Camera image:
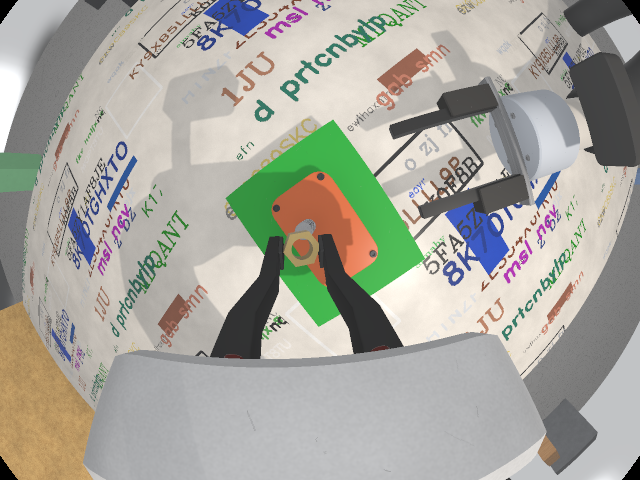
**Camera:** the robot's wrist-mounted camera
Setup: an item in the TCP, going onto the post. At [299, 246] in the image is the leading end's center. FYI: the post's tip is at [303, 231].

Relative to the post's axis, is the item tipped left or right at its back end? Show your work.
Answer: Leading end at [299, 246]
10 mm back along its center line: [302, 249]
If it were straight, that would be at [296, 250]
The difference has a component of 5.9 px right
At about 2.08 px/mm, that's 5.9 / 2.08 = 2.8 mm
Its back end leans asin(2.8 / 10) = 16° that way, so its leading end points left
=> right
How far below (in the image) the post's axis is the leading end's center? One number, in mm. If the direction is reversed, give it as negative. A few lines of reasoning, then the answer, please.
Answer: Leading end at [299, 246], post at [303, 231]
Gap along the axis ≈ 8.1 mm
Pushed straight on, it lands at [301, 244]
Its miss has a component of 12.6 px toward the bottom of the picture
Scale that way ≈ 1.81 px/mm
Offset = 12.6 / 1.81 = 7.0 mm
=> +7.0
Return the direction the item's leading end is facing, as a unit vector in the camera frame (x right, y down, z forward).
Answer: [-0.24, -0.12, 0.97]
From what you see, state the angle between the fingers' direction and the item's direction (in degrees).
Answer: 28 degrees
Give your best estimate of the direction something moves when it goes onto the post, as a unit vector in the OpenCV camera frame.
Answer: [0.05, -0.16, 0.99]
